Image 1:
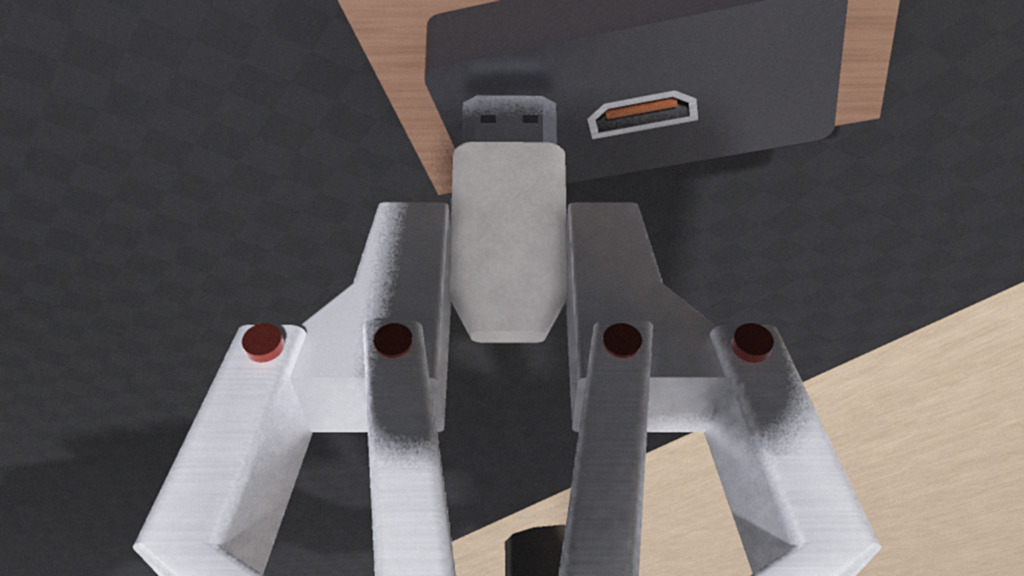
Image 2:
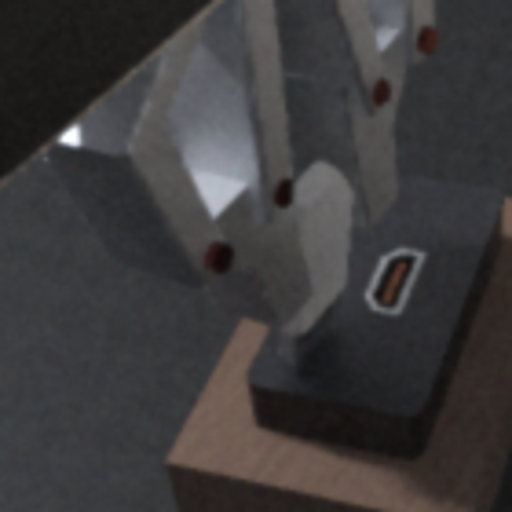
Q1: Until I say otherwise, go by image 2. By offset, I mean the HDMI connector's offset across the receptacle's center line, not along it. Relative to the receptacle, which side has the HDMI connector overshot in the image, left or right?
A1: Left
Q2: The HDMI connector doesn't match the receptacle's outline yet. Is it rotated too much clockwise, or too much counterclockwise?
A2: It's rotated too much clockwise.
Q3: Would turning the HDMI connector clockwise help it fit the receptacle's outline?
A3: No.
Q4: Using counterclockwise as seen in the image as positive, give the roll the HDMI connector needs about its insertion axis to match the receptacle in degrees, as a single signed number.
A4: 14
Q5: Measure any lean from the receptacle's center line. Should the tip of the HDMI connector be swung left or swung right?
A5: It should be swung right.
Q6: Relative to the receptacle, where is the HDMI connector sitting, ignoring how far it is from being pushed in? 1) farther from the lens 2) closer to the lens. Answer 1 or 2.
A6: 2
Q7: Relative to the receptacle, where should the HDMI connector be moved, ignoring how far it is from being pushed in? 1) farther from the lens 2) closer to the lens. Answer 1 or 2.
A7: 1
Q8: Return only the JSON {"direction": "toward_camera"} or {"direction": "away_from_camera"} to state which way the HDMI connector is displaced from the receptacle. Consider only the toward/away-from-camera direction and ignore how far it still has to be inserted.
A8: {"direction": "toward_camera"}
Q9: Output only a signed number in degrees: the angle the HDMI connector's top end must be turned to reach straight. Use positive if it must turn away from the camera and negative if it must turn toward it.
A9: 7
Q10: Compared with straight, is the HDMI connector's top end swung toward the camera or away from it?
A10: The top end is swung toward the camera.
